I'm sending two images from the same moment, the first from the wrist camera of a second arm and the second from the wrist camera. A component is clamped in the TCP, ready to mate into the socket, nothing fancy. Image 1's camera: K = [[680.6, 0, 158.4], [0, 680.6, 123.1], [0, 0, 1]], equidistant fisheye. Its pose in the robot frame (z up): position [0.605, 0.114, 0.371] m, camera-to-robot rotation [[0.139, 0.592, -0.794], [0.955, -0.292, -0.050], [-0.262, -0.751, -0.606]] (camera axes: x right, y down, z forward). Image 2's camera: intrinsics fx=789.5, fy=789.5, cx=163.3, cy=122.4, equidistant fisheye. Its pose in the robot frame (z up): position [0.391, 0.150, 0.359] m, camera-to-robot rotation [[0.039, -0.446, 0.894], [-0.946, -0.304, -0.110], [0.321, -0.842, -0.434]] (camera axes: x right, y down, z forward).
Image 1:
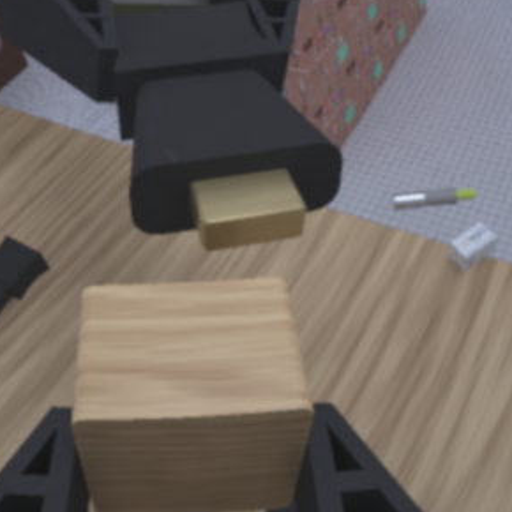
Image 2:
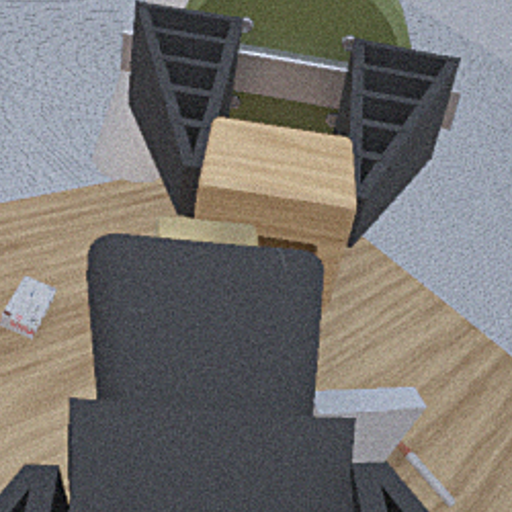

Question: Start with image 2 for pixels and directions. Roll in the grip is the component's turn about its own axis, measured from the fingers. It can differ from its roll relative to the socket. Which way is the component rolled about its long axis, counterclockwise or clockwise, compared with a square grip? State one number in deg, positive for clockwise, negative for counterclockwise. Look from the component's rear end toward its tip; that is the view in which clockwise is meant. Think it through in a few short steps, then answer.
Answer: Across its tip, its midline runs from [156, 229] to [252, 238]
Square in the fingers, that would run from [156, 234] to [252, 233]
So it's rolled about 8° clockwise
So: 8
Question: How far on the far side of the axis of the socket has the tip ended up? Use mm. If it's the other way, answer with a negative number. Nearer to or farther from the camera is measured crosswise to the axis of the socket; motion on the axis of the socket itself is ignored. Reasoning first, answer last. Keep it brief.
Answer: Image 2: tip at [204, 234], socket at [269, 251]
Image 1: tip at [255, 230], socket at [182, 339]
Let g be the gap along the axis, d the offset away from image 2's camera, and s the offset to the right in image 2
s ≈ -14.0 mm
In image 2 it looks -2.4 mm out along the axis: 0.63 g + 0.78 d + 0.05 s = -2.4
In image 1 it looks 19.2 mm out along the axis: 0.78 g - 0.63 d + 0.03 s = 19.2
Solving: g = 14.2 mm, d = -13.6 mm
So: -13.6
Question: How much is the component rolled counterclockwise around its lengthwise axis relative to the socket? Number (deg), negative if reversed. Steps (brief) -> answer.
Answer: Across its tip, its midline runs from [156, 229] to [252, 238]
Matched to the socket, that would run from [156, 229] to [252, 237]
So it's rolled about 1° clockwise
So: -1
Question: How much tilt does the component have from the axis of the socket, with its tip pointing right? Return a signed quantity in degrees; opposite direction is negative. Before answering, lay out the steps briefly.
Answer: Tip at [204, 234]
50 mm back along its center line: [205, 442]
If it were straight, that would be at [163, 433]
The difference has a component of 42.8 px right
At about 6.6 px/mm, that's 42.8 / 6.6 = 6.5 mm
Its rear end leans asin(6.5 / 50) = 7° that way, so its tip points left
So: -7
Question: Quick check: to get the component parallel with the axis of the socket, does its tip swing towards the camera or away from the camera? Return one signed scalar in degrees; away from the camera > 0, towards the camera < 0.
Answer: 1
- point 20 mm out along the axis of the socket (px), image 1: [178, 263]
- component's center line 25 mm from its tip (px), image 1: [225, 155]
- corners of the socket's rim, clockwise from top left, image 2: [225, 229], [319, 244], [311, 272], [220, 258]
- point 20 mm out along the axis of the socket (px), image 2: [263, 313]
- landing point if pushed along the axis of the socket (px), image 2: [212, 193]
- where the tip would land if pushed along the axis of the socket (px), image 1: [266, 285]
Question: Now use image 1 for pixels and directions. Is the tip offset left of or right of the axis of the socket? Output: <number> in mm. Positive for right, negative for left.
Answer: 15.7
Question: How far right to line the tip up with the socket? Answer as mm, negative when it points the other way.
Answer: -15.7
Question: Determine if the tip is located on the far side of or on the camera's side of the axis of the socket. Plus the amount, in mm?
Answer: 11.8 mm to the camera's side
